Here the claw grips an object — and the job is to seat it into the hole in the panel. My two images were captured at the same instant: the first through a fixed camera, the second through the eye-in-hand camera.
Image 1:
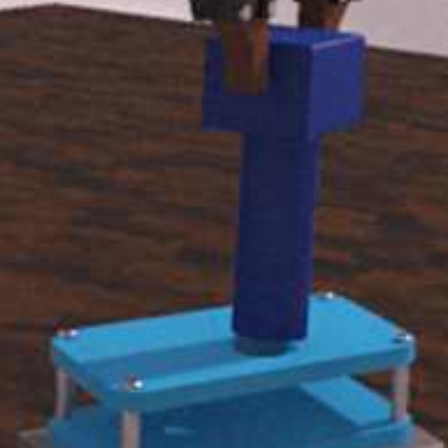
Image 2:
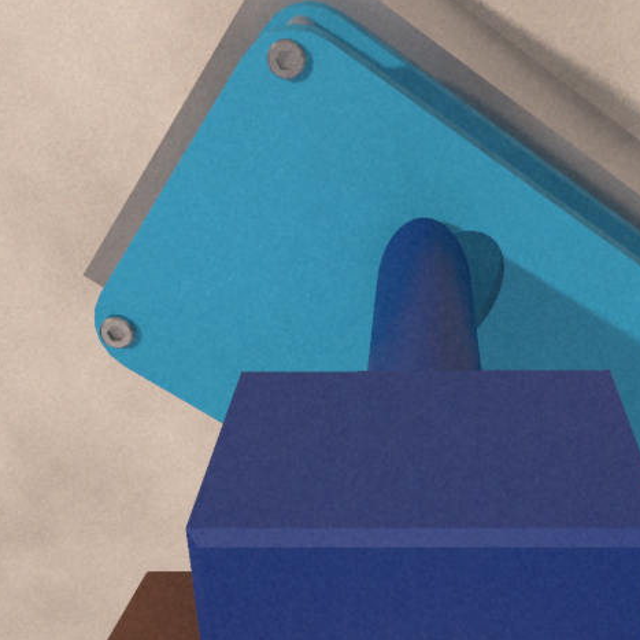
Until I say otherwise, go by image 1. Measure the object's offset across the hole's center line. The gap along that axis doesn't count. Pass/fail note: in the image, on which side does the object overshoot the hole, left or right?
Right

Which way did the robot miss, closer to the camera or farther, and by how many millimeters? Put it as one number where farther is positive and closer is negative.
+1.6 mm

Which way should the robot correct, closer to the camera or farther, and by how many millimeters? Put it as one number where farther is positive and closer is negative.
-1.6 mm
